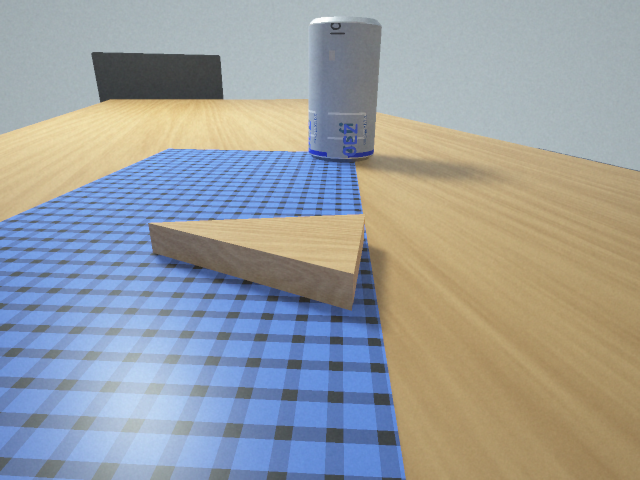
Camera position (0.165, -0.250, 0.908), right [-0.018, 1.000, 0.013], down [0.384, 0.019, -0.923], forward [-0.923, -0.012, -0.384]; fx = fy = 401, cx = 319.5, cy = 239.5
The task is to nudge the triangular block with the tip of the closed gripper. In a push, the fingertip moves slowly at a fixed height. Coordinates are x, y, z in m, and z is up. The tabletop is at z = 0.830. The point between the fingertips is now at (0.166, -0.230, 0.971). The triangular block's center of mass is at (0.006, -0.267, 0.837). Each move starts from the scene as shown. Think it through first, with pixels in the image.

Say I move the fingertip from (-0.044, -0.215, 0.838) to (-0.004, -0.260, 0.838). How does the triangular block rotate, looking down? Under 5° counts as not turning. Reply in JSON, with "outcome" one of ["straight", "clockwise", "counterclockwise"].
Center of mass: (286, 248)
Path: (390, 213) to (304, 239)
Looking along the push, its line passes 0.002 m right of the center of mass.
The fingertip meets that side 58° from head-on, so it slides along it, and the force ends up left of the center of mass.
That turns it clockwise.
Answer: {"outcome": "clockwise"}

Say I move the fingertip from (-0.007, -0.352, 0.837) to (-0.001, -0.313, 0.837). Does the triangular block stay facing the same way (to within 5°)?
Center of mass: (286, 248)
Path: (105, 235) to (184, 241)
The line of the push goes through the center of mass.
That leaves almost no lever to turn it.
Answer: Yes

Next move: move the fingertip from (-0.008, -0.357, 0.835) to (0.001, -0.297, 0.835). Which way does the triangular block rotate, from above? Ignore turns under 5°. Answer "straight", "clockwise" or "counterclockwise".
Center of mass: (286, 248)
Path: (98, 237) to (219, 247)
The line of the push goes through the center of mass.
That leaves almost no lever to turn it.
Answer: straight
